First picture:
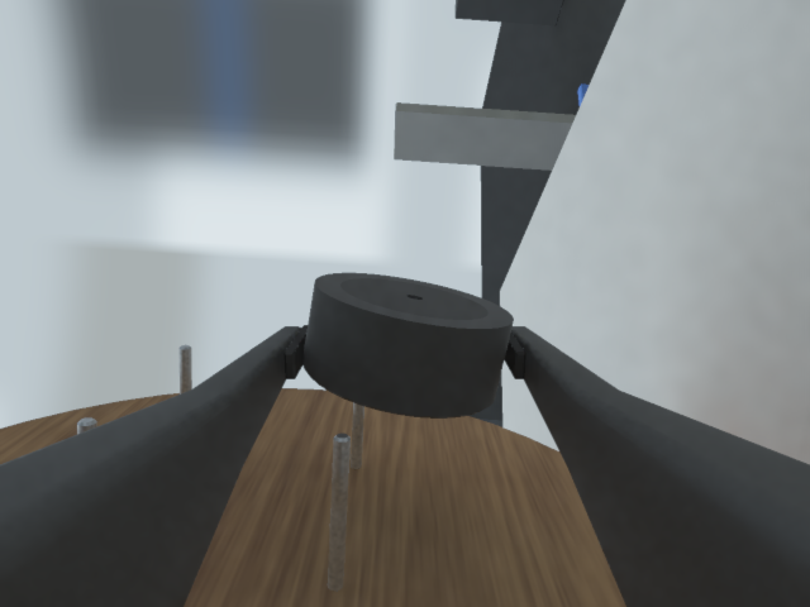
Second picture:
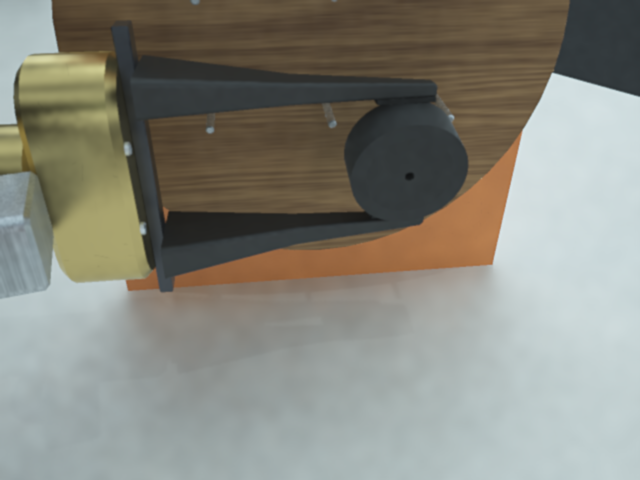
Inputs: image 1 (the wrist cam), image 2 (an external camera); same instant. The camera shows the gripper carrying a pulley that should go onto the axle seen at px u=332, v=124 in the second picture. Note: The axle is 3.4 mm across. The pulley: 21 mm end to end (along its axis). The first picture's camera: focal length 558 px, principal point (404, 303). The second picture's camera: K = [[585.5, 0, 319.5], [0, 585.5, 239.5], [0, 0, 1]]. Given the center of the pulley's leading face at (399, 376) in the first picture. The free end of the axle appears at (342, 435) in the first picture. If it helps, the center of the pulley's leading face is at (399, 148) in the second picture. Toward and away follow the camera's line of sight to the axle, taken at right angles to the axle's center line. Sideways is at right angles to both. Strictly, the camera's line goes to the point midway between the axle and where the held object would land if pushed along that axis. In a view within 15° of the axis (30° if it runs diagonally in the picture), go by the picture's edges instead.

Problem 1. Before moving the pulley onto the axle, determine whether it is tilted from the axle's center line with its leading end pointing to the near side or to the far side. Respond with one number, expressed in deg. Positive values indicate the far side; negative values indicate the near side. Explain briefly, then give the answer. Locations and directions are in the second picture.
If it were straight, the pulley would be seen about 31° from end-on
It's seen about 37° from end-on
Its tail end leans 37 - 31 = 6° to the far side, so its leading end points to the near side
=> -6
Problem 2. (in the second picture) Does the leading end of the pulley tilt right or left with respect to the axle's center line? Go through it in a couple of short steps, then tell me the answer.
Leading end at (399, 148)
20 mm back along its center line: (409, 175)
If it were straight, that would be at (410, 170)
The difference has a component of 2.5 px left
At about 2.5 px/mm, that's 2.5 / 2.5 = 1.0 mm
Its tail end leans asin(1.0 / 20) = 3° that way, so its leading end points right
=> right
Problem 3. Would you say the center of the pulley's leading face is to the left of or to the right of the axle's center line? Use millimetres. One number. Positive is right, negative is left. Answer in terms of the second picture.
22.3
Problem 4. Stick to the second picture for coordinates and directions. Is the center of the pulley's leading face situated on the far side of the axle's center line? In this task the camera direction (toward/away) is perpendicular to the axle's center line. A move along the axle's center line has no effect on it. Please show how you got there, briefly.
The second picture: leading end at (399, 148), axle at (332, 124)
The first picture: leading end at (399, 376), axle at (342, 435)
Let g be the gap along the axis, d the offset away from the second picture's camera, and s the offset to the right in the second picture
s ≈ 22.3 mm
In the second picture it looks 18.2 mm out along the axis: 0.44 g + 0.89 d - 0.09 s = 18.2
In the first picture it looks 14.8 mm out along the axis: 0.9 g + 0.13 d + 0.42 s = 14.8
Solving: g = 3.0 mm, d = 21.2 mm
=> yes
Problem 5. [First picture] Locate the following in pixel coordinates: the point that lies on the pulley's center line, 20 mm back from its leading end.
(414, 299)
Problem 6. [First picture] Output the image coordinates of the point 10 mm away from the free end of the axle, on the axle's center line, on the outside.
(344, 388)
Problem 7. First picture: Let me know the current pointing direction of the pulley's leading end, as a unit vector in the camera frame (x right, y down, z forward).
[-0.19, 0.96, 0.21]
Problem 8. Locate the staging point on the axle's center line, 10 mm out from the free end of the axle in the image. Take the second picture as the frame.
(335, 135)
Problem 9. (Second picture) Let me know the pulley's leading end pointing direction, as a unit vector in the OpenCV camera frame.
[-0.11, -0.68, 0.73]
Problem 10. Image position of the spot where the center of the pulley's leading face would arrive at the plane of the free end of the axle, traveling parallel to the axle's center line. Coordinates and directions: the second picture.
(397, 144)
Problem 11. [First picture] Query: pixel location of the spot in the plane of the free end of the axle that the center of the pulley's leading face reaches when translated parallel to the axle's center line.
(398, 387)
